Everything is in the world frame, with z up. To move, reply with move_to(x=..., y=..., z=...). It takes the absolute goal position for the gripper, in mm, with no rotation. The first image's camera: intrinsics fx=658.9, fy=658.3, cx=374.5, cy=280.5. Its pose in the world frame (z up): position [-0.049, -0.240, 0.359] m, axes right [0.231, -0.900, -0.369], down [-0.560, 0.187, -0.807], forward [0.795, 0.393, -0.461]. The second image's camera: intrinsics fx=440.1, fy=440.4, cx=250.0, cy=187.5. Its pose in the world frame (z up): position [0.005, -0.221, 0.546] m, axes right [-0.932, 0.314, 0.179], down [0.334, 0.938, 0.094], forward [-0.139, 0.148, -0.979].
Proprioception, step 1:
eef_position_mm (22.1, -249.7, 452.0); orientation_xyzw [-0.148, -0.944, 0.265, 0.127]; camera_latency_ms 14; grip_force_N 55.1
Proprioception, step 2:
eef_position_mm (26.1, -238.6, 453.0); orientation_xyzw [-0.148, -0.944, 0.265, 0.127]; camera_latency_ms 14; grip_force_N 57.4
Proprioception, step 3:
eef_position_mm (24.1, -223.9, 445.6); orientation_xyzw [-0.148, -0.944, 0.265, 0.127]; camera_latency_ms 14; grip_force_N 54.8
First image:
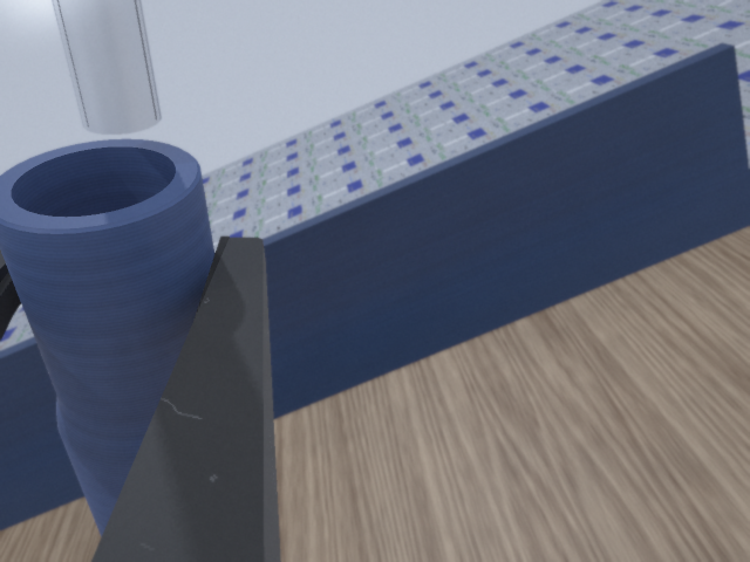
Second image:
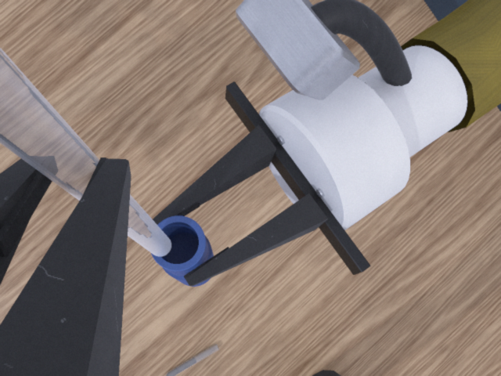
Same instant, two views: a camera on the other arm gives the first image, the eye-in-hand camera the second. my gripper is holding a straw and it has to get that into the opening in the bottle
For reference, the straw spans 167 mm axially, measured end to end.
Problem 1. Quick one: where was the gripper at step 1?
(22.1, -249.7, 452.0)
